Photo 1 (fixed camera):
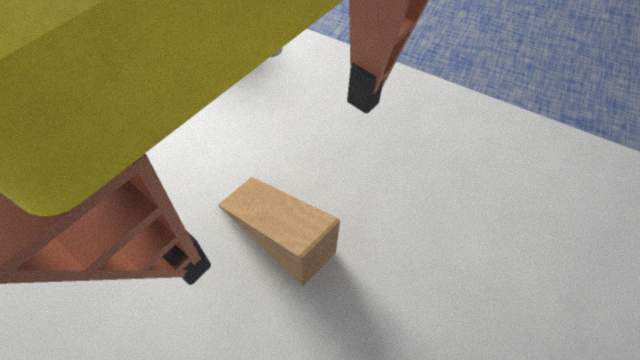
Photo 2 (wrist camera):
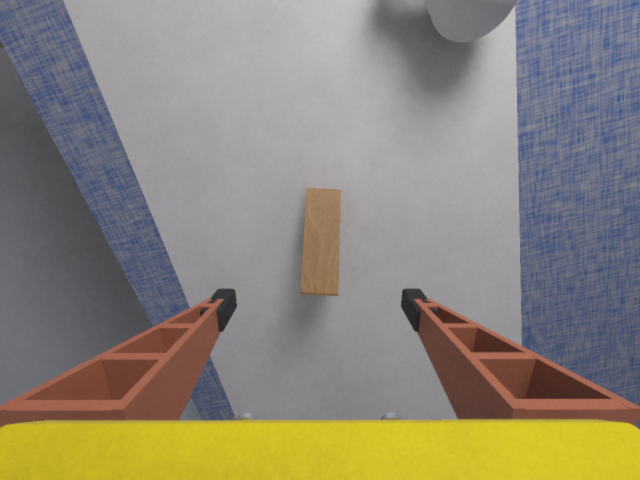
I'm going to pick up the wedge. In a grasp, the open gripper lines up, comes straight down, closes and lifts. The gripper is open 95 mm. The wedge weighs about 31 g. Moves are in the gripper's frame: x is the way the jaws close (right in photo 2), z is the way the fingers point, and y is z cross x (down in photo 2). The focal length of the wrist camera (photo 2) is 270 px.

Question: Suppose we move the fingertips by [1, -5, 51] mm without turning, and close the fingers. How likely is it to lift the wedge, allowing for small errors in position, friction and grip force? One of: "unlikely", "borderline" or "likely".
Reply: borderline

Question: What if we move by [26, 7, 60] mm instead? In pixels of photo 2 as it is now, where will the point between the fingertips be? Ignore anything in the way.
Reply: [351, 268]

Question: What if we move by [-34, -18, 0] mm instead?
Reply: [258, 270]

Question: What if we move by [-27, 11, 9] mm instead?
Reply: [276, 306]

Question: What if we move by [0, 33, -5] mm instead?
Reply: [318, 351]
